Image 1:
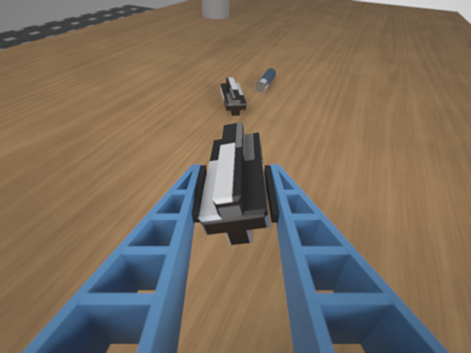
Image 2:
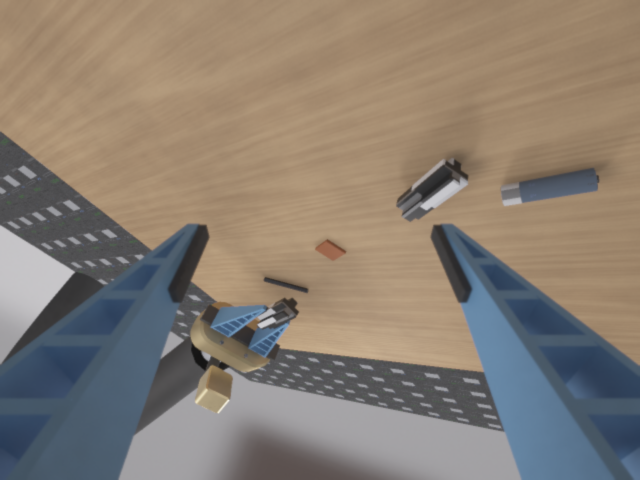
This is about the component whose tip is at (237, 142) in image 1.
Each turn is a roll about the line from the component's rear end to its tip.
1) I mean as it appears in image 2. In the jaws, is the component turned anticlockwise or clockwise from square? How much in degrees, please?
clockwise, 12°
